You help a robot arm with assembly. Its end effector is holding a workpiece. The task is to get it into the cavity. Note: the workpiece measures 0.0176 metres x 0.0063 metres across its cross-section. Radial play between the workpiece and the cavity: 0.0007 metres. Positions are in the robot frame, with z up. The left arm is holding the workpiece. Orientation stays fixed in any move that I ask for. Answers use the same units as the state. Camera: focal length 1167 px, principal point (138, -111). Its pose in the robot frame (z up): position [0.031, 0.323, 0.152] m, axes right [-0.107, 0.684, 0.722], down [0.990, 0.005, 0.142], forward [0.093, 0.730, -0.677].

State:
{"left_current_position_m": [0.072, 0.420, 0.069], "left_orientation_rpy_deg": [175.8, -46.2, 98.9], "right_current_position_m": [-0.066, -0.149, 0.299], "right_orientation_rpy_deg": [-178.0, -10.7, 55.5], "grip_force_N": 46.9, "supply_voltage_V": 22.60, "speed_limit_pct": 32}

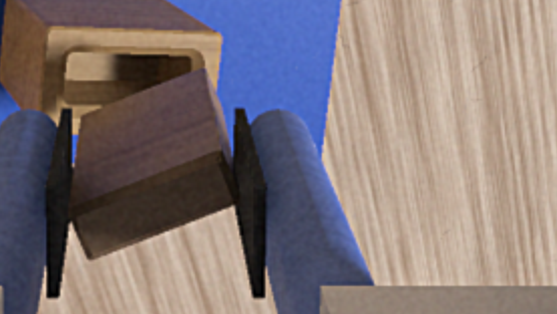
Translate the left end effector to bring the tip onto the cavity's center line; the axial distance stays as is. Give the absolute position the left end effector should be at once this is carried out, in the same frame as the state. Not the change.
[0.072, 0.422, 0.070]

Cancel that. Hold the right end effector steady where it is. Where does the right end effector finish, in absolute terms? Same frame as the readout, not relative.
[-0.066, -0.149, 0.299]
